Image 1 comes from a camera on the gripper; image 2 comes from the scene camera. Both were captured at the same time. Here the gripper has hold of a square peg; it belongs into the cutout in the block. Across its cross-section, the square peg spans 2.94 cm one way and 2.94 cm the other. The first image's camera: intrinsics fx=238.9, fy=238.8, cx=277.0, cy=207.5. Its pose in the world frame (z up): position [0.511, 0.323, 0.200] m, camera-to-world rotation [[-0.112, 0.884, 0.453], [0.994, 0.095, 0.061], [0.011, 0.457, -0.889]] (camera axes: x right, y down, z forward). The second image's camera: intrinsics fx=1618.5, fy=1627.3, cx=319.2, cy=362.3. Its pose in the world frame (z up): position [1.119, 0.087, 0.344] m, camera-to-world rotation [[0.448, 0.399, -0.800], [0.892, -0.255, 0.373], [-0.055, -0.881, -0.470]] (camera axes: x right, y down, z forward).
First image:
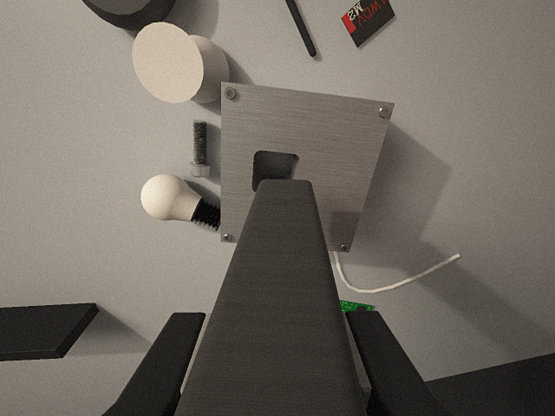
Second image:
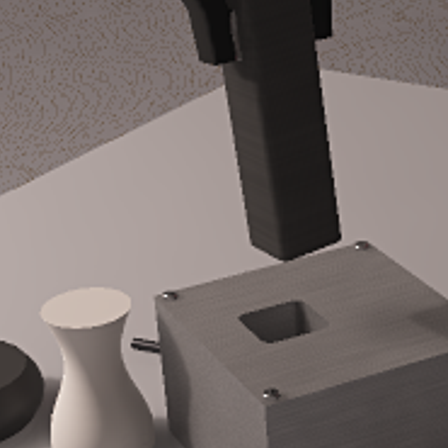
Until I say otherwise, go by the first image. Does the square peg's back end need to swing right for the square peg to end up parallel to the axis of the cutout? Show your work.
Tip at (285, 204)
50 mm back along its center line: (282, 258)
If it were straight, that would be at (290, 262)
The difference has a component of 8.0 px left
At about 2.65 px/mm, that's 8.0 / 2.65 = 3.0 mm
Its back end leans asin(3.0 / 50) = 3° that way, so its tip points right
=> Yes
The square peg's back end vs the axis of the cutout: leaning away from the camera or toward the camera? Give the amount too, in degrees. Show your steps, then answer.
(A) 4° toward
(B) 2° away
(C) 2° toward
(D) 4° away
If it were straight, the square peg would be seen about 26° from end-on
It's seen about 24° from end-on
Its back end leans 26 - 24 = 2° toward the camera, so its tip points away from the camera
=> C
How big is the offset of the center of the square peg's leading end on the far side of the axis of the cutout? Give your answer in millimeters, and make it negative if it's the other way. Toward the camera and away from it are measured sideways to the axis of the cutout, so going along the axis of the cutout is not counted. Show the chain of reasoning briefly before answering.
The first image: tip at (285, 204), cutout at (275, 174)
The second image: tip at (295, 241), cutout at (283, 321)
Let g be the gap along the axis, d the offset away from the first image's camera, and s the offset to the right in the first image
s ≈ 5.2 mm
In the first image it looks 16.8 mm out along the axis: 0.33 g + 0.94 d - 0.05 s = 16.8
In the second image it looks 31.9 mm out along the axis: 0.89 g - 0.37 d + 0.24 s = 31.9
Solving: g = 36.6 mm, d = 5.3 mm
=> 5.3
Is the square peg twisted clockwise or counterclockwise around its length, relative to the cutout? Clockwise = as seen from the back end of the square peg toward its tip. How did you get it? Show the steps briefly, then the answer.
Across its tip, its midline runs from (259, 203) to (311, 204)
Matched to the cutout, that would run from (259, 201) to (310, 207)
So it's rolled about 6° counterclockwise
=> Counterclockwise
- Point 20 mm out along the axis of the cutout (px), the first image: (275, 185)
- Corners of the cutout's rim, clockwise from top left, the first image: (254, 149), (300, 154), (294, 196), (251, 192)
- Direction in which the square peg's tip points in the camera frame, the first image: [0.05, -0.42, 0.91]
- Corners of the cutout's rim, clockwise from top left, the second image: (234, 316), (300, 298), (333, 326), (265, 345)
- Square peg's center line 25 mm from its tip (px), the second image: (287, 183)
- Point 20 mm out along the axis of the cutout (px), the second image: (280, 277)
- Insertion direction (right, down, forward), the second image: [0.06, 0.88, 0.47]
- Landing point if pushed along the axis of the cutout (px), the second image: (301, 321)
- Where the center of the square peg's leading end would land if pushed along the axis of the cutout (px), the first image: (283, 181)
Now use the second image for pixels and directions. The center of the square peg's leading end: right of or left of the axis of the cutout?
Right
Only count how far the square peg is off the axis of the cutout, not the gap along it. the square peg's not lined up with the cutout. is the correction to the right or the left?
to the left
